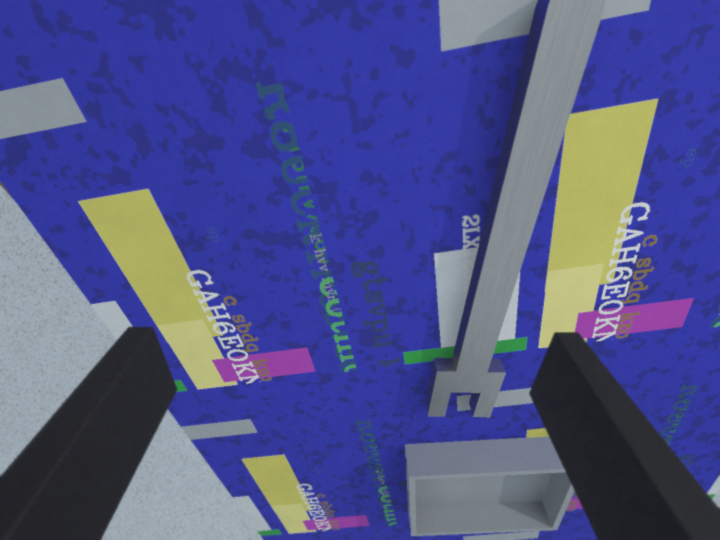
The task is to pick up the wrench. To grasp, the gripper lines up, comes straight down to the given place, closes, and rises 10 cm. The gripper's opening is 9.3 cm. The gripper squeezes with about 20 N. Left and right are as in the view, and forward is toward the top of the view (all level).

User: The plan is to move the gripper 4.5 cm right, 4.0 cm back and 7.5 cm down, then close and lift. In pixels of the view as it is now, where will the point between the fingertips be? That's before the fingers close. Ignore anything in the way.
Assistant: [450, 302]

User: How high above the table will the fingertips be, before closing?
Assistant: 0.4 cm

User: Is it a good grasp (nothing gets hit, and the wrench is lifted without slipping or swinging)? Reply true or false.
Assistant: true

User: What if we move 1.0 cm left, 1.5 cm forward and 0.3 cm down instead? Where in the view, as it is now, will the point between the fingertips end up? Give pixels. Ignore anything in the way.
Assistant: [311, 308]

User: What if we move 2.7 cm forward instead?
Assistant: [353, 271]

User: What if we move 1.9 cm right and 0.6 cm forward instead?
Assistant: [435, 345]

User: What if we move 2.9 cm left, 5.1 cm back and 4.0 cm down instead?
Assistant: [288, 376]

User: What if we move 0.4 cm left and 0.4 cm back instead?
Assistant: [340, 372]

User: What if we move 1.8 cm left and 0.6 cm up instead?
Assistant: [275, 381]

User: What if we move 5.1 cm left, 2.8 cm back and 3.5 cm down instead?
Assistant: [220, 344]
